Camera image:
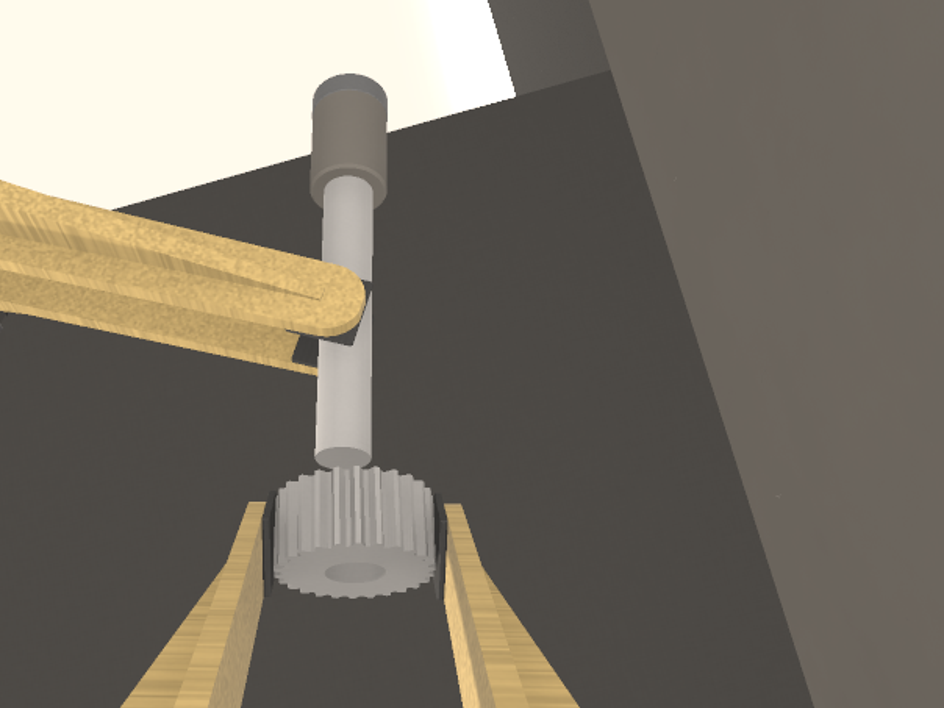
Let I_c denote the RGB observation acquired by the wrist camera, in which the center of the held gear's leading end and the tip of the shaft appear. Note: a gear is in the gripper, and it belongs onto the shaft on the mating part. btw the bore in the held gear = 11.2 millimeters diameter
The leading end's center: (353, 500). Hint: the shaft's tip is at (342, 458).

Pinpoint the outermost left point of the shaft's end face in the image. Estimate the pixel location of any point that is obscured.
(315, 458)
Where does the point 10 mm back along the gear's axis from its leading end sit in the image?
(354, 550)
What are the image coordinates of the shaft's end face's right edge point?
(370, 459)
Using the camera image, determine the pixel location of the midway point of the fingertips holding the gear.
(354, 529)
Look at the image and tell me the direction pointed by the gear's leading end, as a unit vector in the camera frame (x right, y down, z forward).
[-0.02, -0.89, 0.45]
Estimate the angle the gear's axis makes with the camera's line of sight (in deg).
66 degrees
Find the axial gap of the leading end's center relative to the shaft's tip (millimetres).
8.8 mm
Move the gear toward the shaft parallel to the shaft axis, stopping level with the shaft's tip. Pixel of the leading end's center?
(354, 457)
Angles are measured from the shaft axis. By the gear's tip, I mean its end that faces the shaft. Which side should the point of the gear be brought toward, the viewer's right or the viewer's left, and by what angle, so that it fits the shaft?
The viewer's right, 2°
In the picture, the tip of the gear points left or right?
left
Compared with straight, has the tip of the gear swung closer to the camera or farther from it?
farther
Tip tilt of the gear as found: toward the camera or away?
As found, the tip is tilted 2° away from the camera.
